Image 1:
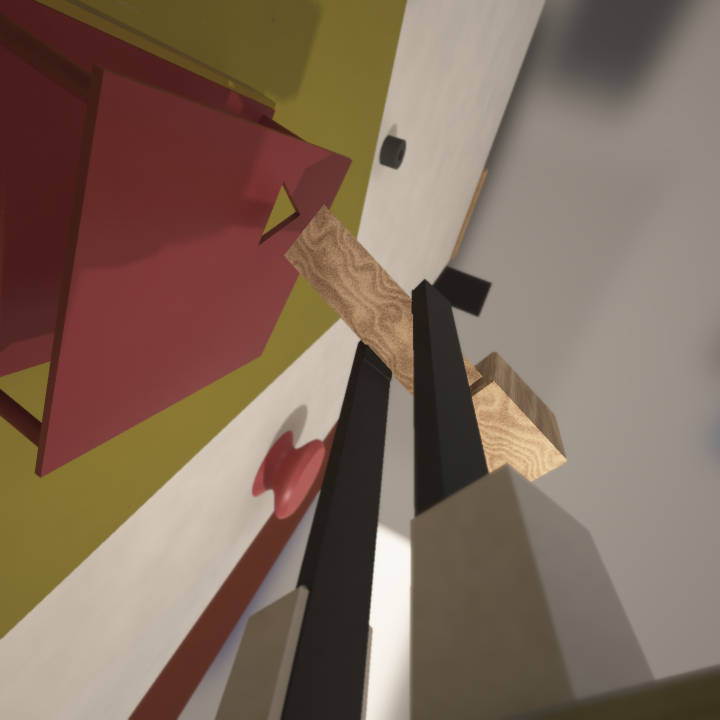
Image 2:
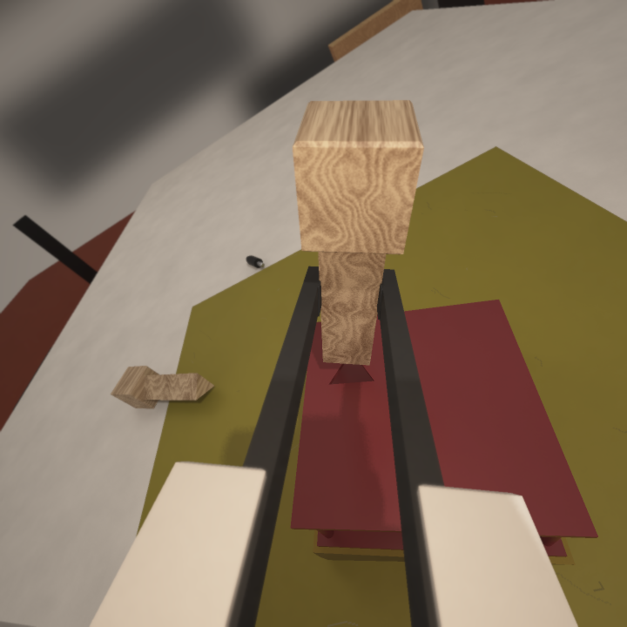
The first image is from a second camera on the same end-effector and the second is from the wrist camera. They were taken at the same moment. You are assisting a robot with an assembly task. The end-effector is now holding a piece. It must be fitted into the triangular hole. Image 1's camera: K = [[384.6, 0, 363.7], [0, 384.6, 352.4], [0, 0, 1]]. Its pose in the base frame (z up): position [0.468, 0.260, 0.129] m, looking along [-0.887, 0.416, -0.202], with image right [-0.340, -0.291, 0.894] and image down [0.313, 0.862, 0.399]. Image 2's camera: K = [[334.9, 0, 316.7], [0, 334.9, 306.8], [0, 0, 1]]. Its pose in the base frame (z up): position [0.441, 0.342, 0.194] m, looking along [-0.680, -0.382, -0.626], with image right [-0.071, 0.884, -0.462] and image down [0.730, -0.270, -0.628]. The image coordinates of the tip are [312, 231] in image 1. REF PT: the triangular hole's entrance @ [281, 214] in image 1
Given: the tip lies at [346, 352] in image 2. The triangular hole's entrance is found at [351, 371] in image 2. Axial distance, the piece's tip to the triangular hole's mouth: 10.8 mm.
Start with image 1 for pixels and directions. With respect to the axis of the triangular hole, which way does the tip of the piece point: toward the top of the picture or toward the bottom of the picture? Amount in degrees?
13° up
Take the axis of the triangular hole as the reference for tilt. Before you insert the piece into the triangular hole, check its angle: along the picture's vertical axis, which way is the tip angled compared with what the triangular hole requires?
Up
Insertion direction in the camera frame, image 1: [-0.81, -0.57, 0.11]
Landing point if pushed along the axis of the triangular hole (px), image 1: [287, 214]
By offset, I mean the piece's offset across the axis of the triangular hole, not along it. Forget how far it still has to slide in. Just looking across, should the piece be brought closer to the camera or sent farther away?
closer
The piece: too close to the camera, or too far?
Too far
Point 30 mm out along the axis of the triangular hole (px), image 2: [338, 335]
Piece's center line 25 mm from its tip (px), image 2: [348, 320]
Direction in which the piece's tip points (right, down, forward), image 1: [-0.67, -0.74, 0.02]
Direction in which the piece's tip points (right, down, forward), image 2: [0.04, 0.67, 0.74]
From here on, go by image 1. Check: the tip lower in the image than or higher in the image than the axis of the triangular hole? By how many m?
0.0013 m higher
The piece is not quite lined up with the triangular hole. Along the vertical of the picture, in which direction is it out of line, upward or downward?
Upward
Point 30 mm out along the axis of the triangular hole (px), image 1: [352, 262]
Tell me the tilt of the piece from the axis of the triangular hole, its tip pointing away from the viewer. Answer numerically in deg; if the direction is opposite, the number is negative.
-3
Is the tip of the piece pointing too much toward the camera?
Yes
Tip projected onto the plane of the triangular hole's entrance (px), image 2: [350, 364]
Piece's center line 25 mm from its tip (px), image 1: [360, 283]
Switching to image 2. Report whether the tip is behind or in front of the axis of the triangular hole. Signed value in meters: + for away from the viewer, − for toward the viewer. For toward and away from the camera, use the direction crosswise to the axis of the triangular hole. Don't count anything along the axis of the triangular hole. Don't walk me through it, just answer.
+0.0040
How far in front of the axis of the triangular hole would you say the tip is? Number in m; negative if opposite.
-0.0040
